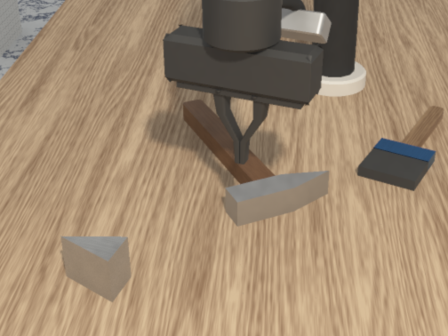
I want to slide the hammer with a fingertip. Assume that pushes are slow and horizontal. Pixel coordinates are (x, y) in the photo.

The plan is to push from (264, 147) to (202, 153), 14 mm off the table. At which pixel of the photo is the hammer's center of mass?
(265, 190)

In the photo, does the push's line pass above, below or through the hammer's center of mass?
Above it

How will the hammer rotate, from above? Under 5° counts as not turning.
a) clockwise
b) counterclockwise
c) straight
b
